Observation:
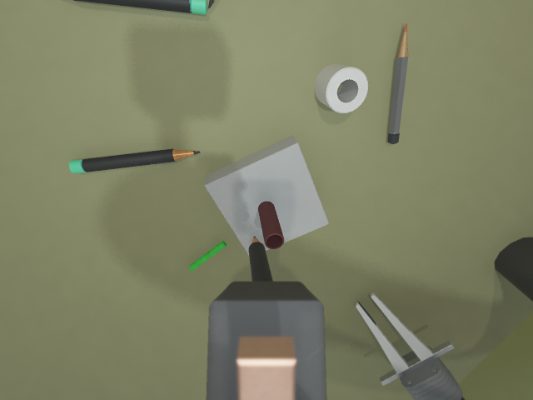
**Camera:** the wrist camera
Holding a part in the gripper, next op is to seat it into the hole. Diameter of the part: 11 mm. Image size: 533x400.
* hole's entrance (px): (274, 241)
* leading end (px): (254, 236)
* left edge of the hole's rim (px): (266, 243)
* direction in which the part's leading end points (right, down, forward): [-0.11, -0.26, 0.96]

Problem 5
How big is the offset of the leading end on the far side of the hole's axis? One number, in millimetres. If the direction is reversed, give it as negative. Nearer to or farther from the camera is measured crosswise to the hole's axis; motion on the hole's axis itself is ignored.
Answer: -9

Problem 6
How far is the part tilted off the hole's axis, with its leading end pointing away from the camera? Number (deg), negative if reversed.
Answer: 15
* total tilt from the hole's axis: 15 degrees
